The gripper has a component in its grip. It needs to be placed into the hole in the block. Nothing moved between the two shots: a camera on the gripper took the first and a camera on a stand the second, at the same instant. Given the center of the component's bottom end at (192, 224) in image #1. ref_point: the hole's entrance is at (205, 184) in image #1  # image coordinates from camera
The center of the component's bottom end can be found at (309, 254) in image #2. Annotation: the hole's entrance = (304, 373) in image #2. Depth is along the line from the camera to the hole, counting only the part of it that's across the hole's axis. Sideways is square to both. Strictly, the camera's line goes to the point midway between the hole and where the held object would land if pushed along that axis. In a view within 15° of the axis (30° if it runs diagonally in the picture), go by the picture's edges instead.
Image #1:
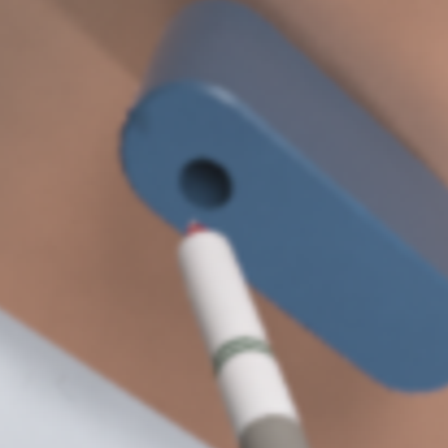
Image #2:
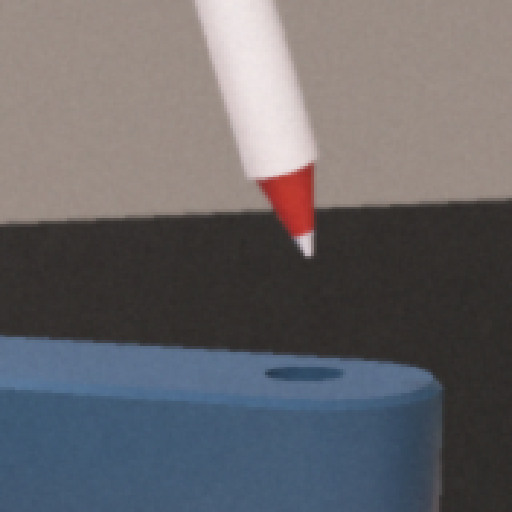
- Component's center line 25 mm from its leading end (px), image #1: (225, 313)
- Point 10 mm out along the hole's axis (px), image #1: (196, 216)
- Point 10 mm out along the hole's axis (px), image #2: (306, 278)
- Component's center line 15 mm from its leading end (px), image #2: (269, 117)
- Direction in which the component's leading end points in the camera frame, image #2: [0.34, 0.89, 0.31]
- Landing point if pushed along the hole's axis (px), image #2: (306, 373)
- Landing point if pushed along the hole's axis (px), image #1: (204, 184)
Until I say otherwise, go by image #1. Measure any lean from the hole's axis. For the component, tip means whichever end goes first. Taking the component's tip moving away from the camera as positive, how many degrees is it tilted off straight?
7°
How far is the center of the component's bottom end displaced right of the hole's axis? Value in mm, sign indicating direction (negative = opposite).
-0.2
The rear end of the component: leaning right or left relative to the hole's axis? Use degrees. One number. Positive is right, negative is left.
16
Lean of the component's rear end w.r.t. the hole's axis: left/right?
Right
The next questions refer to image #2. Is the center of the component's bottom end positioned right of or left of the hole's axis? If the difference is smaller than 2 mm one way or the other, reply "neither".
neither
